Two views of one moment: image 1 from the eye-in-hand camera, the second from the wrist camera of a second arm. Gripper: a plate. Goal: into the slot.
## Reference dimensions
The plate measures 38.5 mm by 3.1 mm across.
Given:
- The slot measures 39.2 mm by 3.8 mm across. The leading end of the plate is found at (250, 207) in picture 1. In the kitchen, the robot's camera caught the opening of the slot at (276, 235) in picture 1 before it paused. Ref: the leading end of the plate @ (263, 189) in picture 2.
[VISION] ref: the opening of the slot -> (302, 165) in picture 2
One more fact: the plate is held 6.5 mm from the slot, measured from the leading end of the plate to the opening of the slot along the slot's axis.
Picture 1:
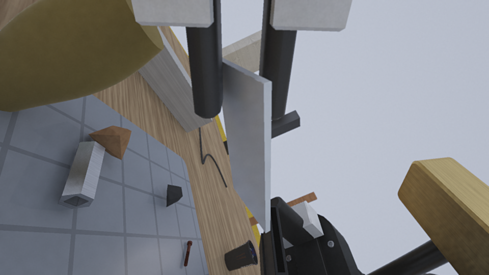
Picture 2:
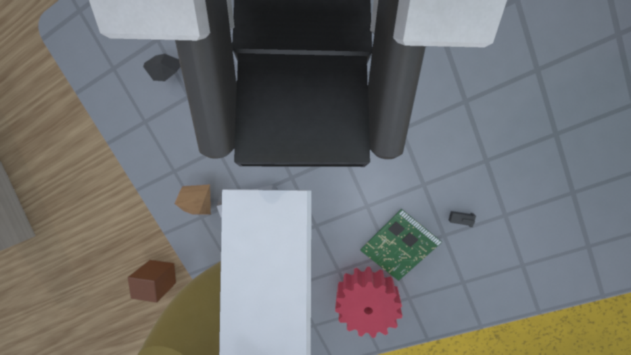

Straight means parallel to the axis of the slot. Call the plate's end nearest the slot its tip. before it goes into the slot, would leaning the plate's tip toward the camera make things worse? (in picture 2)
yes
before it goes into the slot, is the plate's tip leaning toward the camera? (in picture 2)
yes
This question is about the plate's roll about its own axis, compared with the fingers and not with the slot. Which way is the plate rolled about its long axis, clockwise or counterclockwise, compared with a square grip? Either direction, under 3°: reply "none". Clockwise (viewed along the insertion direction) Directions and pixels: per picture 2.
Counterclockwise
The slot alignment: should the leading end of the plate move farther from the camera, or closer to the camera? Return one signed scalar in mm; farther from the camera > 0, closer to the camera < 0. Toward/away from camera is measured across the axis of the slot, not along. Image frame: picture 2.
-17
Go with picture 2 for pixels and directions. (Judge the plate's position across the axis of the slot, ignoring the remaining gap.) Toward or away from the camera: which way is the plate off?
Away from the camera
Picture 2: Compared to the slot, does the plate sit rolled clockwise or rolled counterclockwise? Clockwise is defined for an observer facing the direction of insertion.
Counterclockwise
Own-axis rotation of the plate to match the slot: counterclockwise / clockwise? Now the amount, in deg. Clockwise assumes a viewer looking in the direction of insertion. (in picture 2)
Clockwise, 30°
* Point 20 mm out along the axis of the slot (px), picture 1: (281, 215)
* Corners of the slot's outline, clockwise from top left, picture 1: (270, 207), (275, 207), (285, 272), (277, 272)
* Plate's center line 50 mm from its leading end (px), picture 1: (244, 143)
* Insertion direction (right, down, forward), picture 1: [-0.03, 0.81, 0.59]
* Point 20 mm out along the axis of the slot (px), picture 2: (302, 228)
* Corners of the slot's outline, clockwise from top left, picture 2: (239, 164), (364, 164), (361, 166), (242, 166)
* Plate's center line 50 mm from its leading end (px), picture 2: (262, 327)
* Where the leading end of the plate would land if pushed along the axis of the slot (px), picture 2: (263, 172)
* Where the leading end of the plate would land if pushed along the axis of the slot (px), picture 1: (249, 213)
